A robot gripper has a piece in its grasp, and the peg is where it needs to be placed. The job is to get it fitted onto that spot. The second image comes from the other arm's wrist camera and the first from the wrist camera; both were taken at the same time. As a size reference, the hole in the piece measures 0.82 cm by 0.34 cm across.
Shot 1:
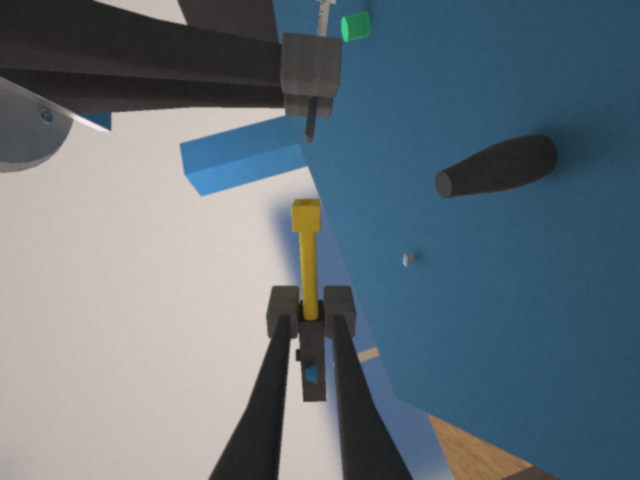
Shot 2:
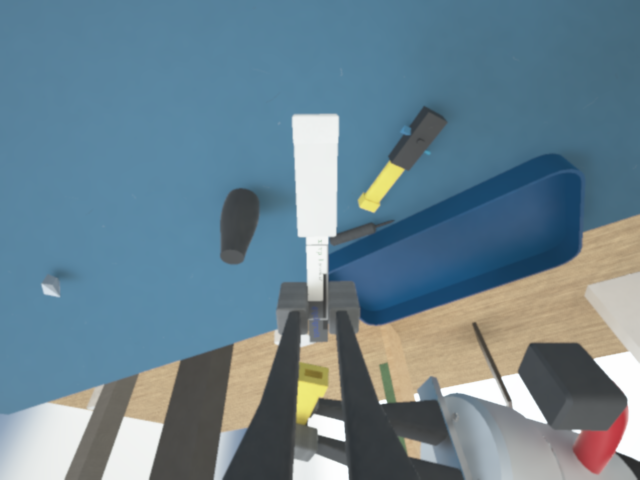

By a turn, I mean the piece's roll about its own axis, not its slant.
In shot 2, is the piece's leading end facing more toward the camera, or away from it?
Toward
